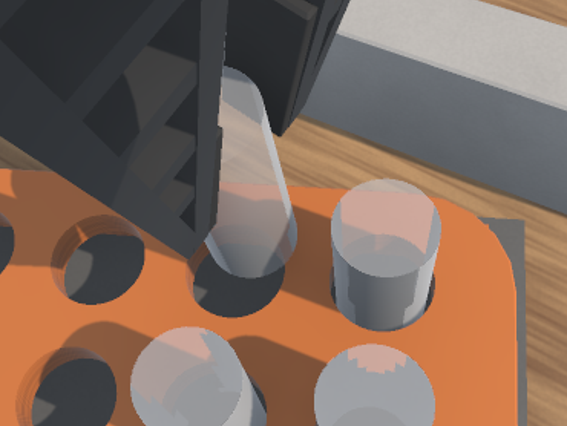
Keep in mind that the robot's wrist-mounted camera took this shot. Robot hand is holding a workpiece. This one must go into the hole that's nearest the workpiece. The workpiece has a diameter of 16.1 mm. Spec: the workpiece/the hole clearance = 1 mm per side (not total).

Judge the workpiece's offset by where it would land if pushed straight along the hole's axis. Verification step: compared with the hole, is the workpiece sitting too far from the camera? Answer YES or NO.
YES

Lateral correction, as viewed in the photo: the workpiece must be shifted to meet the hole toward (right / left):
Left

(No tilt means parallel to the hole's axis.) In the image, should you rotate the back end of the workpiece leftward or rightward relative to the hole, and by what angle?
Rightward, 2°
